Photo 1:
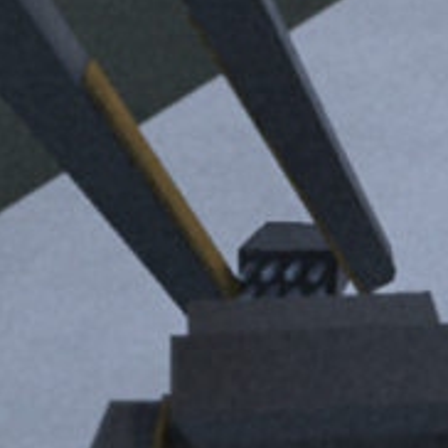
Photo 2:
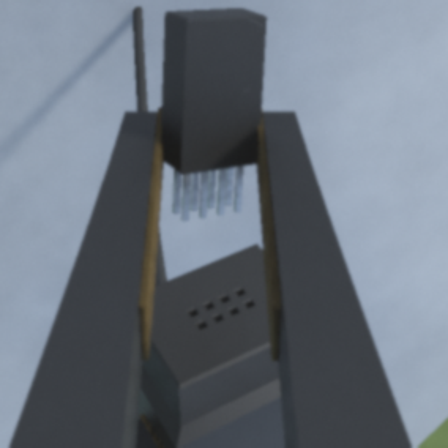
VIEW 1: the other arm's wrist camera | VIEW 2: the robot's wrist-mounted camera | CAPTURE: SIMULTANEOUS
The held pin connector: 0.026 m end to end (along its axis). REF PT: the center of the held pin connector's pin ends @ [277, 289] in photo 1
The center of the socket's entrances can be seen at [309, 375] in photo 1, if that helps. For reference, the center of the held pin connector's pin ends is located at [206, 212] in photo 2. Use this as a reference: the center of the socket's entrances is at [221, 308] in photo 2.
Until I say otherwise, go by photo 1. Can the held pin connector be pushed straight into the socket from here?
No. Swing the held pin connector's back end 11° to the left and 17° toward the viewer, pivoting on its tip. Move the held pin connector 1.9 mm to the right. Then slide it straight in.
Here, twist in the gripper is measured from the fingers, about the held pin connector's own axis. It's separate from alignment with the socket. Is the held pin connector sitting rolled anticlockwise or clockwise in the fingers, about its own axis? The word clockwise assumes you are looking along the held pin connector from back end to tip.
anticlockwise
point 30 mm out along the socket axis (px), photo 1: [287, 241]
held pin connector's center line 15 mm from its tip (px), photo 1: [297, 262]
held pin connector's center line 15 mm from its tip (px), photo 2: [211, 99]
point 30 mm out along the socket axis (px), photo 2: [218, 134]
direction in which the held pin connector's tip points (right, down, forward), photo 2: [-0.04, 0.98, 0.18]
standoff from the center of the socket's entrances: 18.3 mm
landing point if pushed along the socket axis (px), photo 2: [209, 313]
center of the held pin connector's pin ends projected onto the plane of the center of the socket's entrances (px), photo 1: [289, 376]
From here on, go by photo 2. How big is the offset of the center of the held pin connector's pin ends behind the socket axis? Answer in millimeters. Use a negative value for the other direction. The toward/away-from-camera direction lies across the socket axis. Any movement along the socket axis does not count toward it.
-0.9
